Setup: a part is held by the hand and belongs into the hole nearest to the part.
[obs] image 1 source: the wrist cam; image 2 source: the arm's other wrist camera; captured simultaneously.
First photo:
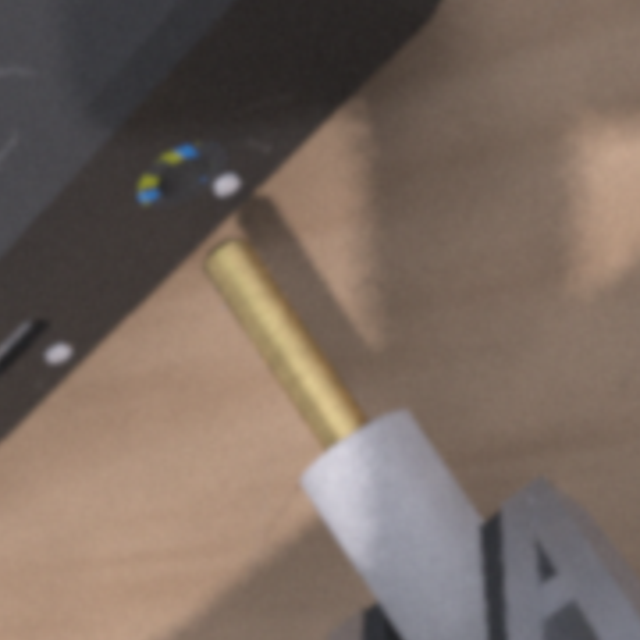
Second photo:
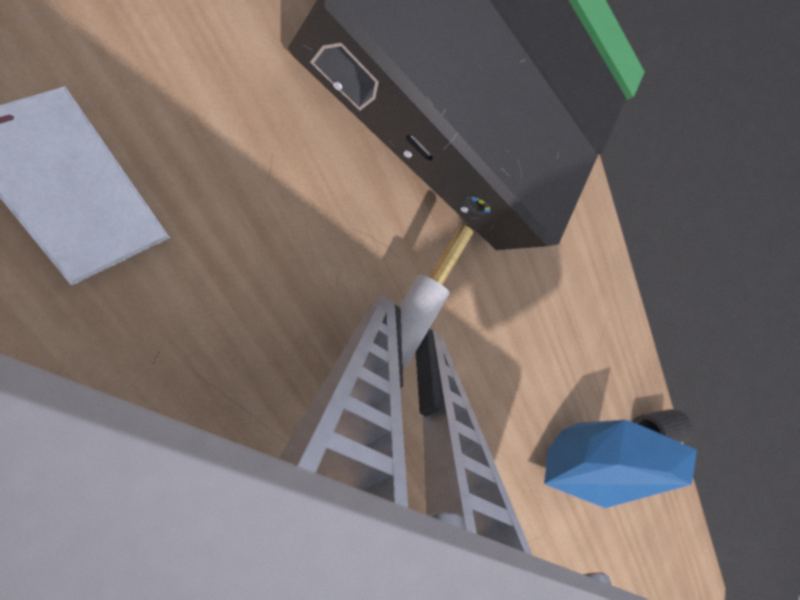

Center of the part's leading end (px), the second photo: (467, 227)
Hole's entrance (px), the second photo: (477, 206)
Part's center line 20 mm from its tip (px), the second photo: (429, 291)
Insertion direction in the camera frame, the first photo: [-0.50, -0.84, 0.23]
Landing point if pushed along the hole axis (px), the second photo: (479, 205)
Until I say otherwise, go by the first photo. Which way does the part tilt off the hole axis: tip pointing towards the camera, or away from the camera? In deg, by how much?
6° towards
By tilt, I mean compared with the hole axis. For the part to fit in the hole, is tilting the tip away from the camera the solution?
Yes
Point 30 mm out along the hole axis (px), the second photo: (428, 300)
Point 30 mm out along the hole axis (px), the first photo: (376, 506)
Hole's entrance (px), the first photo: (183, 174)
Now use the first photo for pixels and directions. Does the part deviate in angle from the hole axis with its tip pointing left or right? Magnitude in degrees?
4° left
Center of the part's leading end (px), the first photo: (222, 249)
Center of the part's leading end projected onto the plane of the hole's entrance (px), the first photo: (177, 173)
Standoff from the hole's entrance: 7 mm
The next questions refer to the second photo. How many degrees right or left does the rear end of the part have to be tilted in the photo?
4° right.
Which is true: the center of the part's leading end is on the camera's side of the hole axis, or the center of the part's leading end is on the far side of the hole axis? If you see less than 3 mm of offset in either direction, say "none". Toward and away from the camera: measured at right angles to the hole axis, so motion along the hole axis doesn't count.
none
